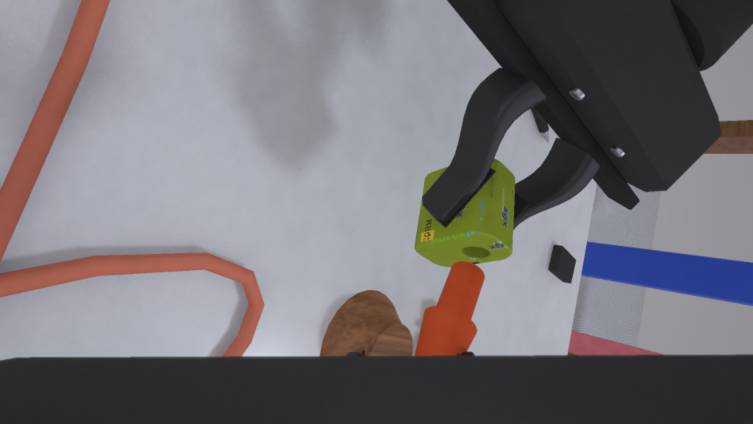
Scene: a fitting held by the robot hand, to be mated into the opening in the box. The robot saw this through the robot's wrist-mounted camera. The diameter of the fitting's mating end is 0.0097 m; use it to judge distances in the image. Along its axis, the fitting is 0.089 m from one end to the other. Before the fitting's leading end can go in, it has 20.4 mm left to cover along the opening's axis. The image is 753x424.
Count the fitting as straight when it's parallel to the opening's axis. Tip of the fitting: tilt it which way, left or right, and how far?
12° to the left
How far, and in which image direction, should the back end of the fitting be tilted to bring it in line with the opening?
12° to the right
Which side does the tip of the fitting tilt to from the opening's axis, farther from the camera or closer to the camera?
farther
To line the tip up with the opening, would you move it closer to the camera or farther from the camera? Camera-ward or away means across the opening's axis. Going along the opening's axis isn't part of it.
farther
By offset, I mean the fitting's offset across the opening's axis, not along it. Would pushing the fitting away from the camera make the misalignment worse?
No
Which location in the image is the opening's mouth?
[475, 253]
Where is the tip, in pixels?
[468, 271]
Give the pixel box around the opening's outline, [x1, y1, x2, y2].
[461, 247, 489, 258]
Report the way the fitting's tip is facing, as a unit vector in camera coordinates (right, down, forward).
[0.41, -0.71, 0.58]
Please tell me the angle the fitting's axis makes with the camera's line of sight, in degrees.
56
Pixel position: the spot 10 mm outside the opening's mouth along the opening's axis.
[473, 278]
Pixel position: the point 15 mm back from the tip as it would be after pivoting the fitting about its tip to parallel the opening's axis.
[463, 323]
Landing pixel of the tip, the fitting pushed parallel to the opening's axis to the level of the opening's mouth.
[473, 209]
